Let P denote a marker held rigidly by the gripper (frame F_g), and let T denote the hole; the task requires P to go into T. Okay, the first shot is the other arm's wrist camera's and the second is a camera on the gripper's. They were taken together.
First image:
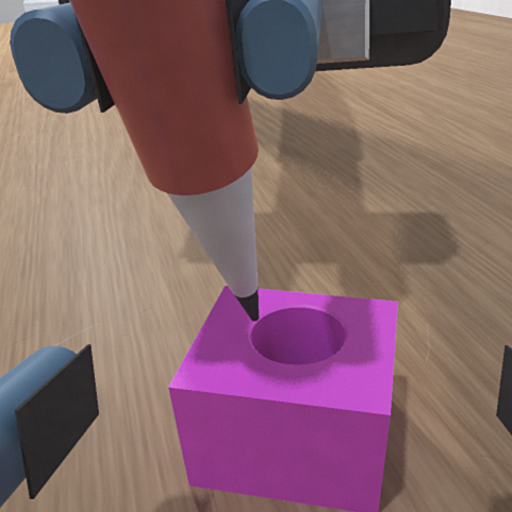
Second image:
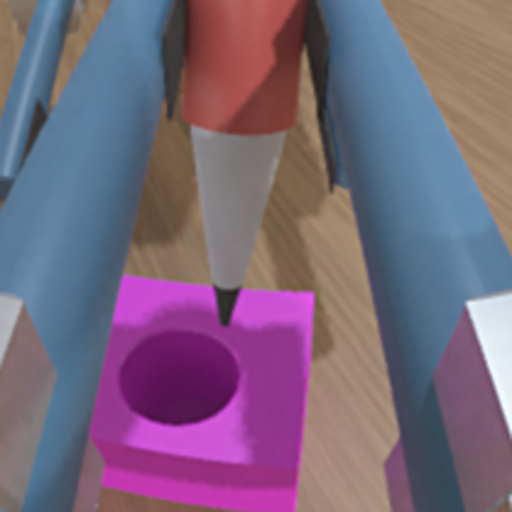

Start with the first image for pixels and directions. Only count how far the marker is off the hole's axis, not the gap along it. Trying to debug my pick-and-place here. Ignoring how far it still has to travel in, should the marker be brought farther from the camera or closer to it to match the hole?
Farther
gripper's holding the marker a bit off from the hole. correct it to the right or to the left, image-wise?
to the right
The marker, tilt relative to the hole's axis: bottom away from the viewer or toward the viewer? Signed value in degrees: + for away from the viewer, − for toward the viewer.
15.7
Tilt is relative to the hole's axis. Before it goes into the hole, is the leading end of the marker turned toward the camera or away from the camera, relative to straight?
away
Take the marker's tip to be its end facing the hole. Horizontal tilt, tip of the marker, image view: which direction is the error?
Right
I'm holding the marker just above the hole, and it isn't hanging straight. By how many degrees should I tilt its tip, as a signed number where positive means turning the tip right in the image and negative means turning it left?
-8.2°
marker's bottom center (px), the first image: (255, 318)
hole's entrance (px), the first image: (297, 332)
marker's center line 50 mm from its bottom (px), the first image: (188, 117)
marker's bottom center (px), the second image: (224, 324)
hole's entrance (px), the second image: (178, 374)
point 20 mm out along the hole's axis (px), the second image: (162, 318)
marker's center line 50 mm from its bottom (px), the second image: (242, 72)
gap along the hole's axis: 9 mm
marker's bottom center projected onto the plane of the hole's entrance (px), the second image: (228, 347)
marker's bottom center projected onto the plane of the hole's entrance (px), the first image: (257, 348)
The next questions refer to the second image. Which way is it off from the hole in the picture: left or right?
Right
